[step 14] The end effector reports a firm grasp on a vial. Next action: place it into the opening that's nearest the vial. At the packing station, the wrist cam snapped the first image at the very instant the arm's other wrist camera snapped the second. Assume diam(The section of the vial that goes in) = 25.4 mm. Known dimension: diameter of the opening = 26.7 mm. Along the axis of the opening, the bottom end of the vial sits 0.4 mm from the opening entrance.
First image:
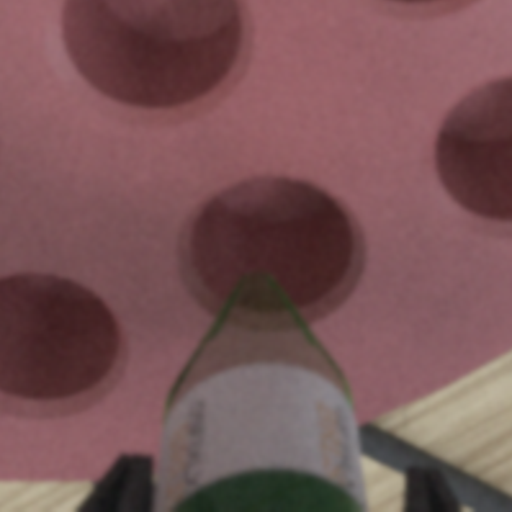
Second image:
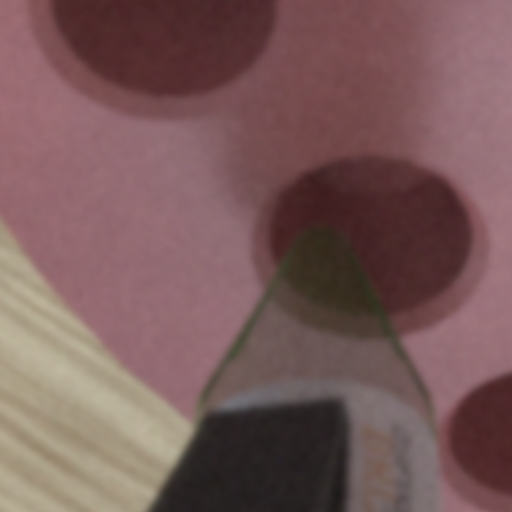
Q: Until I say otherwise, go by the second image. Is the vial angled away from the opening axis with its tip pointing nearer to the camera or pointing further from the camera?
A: Nearer
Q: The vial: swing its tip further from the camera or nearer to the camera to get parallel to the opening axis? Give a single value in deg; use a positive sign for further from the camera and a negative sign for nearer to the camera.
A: +4
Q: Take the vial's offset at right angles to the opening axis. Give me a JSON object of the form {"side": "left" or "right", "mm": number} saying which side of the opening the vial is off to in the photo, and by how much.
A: {"side": "left", "mm": 6}
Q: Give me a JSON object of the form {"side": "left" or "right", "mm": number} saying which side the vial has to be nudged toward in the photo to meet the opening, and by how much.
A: {"side": "right", "mm": 6}
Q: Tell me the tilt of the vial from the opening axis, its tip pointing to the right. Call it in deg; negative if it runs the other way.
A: -2
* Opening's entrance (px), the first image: (271, 255)
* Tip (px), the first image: (256, 287)
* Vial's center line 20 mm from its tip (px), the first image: (258, 393)
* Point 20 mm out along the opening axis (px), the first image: (267, 359)
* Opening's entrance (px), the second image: (370, 251)
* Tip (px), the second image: (321, 243)
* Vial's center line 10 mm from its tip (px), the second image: (319, 313)
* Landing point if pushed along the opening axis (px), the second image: (321, 241)
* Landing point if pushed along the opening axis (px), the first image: (256, 285)
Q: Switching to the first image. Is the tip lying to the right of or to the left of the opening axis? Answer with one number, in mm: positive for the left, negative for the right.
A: +2
